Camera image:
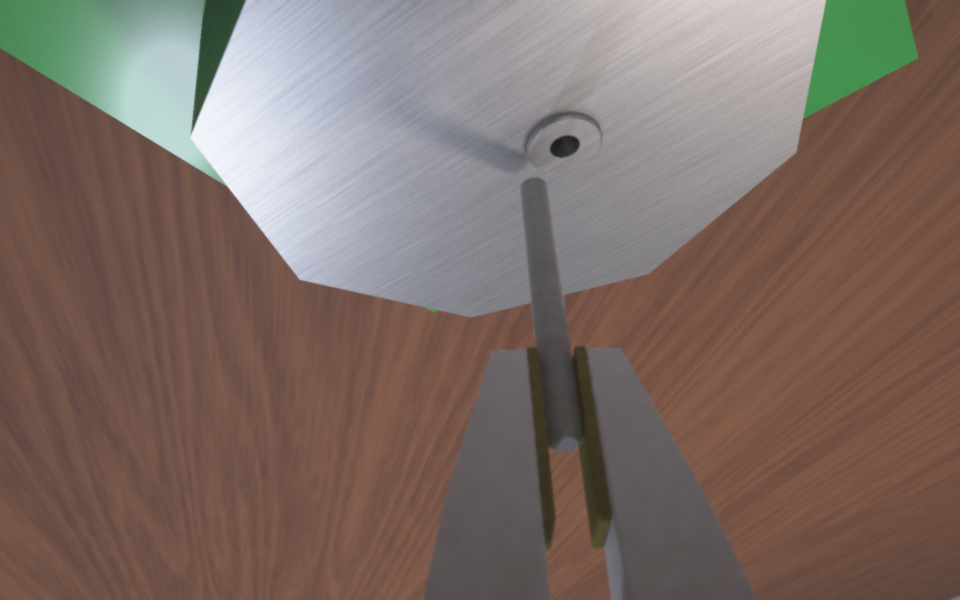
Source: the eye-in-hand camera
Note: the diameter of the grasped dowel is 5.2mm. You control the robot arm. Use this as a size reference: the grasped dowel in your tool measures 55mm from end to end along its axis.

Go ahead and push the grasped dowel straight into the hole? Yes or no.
No. Tilt the grasped dowel's back end 4° right and 11° to the far side, pivoting on its tip. Move the grasped dowel 7.2 mm right and 4.2 mm to the near side. Then guide it straight in.
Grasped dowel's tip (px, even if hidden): [533, 186]
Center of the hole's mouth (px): [564, 146]
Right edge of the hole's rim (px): [579, 142]
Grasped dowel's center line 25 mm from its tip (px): [545, 284]
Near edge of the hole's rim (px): [562, 136]
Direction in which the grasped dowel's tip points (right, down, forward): [-0.03, -0.73, 0.68]
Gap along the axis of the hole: 3.2 mm
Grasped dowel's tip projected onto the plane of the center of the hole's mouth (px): [530, 173]
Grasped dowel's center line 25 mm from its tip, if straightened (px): [561, 298]
